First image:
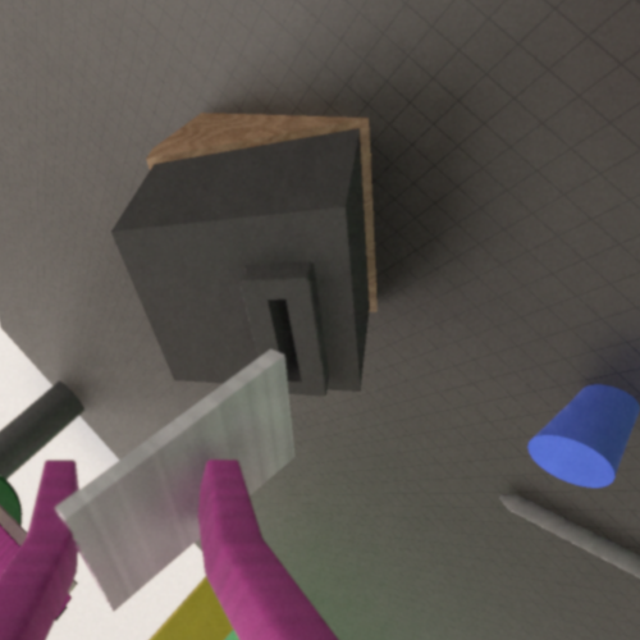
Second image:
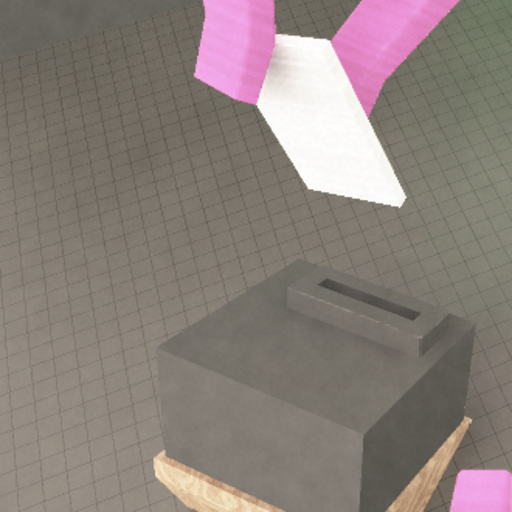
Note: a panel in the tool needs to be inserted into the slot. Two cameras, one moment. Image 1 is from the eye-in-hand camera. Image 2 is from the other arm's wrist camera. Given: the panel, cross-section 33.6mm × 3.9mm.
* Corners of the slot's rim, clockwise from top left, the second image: x=317, y=284, x=326, y=278, x=421, y=313, x=413, y=320
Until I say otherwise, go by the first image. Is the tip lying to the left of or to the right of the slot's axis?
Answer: Right
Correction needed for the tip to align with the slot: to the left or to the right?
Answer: Left
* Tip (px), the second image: x=356, y=193
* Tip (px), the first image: x=284, y=405
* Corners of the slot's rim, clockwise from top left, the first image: x=267, y=299, x=286, y=299, x=302, y=382, x=285, y=381
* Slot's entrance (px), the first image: x=285, y=343
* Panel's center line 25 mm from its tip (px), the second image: x=324, y=135
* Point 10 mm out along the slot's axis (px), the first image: x=279, y=368
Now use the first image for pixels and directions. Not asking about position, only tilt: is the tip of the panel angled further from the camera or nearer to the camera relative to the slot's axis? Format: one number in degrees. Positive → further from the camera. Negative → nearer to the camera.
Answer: 0
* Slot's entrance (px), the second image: x=369, y=298
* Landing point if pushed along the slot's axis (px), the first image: x=303, y=318
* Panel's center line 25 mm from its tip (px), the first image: x=208, y=466
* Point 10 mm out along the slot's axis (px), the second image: x=370, y=271
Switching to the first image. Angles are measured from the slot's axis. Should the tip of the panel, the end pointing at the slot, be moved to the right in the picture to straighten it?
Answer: No
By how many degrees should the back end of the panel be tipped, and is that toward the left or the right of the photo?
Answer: 31°, toward the right.
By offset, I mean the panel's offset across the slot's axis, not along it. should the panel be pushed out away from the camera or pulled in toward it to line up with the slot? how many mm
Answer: pushed out away from the camera, 11.5 mm
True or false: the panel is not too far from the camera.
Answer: True
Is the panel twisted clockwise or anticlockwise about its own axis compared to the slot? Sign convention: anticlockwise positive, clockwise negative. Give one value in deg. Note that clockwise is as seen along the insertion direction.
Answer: 0
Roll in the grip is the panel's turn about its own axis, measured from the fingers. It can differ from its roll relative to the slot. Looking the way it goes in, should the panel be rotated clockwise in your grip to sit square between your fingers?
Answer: Yes
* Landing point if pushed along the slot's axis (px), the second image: x=352, y=280
